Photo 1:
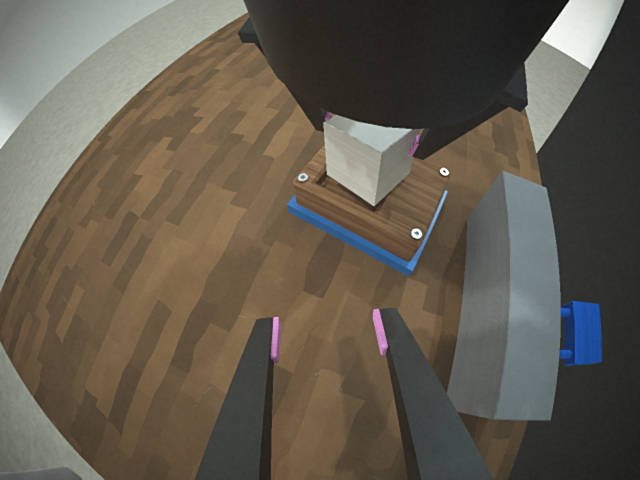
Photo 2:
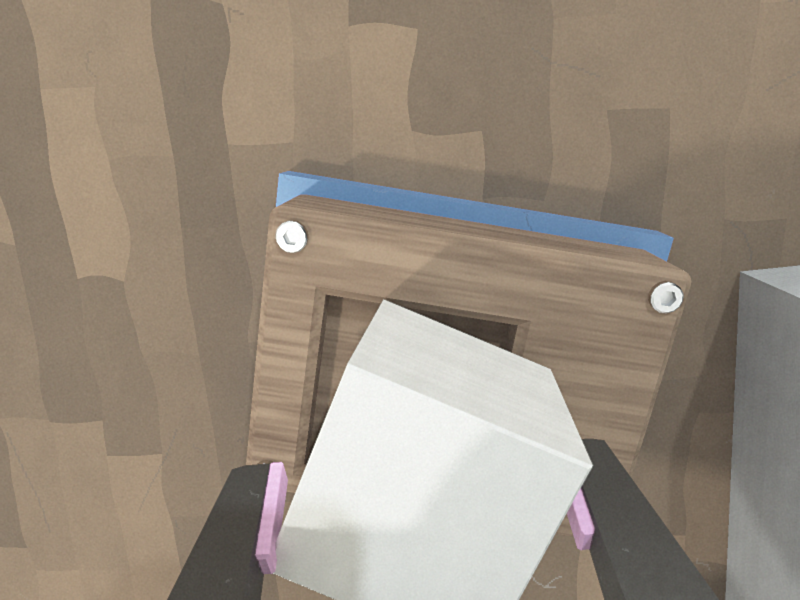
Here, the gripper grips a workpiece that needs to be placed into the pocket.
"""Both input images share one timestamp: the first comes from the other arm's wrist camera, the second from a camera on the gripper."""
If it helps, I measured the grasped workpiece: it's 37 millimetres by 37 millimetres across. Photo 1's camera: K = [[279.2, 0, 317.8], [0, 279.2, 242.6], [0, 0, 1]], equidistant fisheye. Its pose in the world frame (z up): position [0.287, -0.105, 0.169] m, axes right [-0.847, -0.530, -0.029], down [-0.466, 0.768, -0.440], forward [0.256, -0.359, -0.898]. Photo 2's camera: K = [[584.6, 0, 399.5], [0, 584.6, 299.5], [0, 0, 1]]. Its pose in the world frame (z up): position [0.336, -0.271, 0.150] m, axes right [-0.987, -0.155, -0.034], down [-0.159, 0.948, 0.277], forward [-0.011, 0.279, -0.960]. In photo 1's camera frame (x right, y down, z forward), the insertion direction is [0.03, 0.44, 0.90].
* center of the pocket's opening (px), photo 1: (360, 172)
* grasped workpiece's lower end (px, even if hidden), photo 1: (368, 173)
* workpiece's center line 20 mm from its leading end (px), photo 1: (371, 149)
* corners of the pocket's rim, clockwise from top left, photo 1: (347, 142), (401, 166), (375, 210), (315, 181)
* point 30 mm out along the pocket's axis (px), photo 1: (365, 138)
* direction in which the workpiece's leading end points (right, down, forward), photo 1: [0.07, 0.50, 0.86]
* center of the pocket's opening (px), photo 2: (406, 401)
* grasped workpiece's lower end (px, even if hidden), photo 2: (432, 409)
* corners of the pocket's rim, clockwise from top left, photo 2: (323, 297), (519, 328), (481, 497), (302, 468)
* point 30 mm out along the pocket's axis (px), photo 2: (401, 481)
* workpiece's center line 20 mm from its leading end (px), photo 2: (427, 455)
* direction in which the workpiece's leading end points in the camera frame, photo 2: [0.10, -0.23, 0.97]
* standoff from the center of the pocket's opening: 2.5 mm
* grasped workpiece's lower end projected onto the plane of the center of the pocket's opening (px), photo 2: (432, 404)
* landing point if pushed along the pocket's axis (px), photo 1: (368, 176)

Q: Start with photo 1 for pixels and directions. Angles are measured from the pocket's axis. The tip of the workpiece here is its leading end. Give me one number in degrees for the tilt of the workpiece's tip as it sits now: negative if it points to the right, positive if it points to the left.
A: -3°

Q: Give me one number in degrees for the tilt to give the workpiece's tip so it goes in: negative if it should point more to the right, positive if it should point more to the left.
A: +3°

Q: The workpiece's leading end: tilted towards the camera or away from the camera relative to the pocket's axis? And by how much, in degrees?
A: 4 deg towards

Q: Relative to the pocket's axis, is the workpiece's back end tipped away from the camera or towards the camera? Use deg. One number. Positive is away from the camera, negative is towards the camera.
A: 4

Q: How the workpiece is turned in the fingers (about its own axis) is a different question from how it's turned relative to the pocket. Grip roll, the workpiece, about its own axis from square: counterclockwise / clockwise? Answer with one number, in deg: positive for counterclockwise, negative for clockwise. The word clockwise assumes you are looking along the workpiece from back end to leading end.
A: -27

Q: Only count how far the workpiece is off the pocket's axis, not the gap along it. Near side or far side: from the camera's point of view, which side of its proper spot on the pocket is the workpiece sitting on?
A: Near side

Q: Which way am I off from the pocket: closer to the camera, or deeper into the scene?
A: Closer to the camera.

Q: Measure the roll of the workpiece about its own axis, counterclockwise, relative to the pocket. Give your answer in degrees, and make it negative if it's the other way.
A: -13
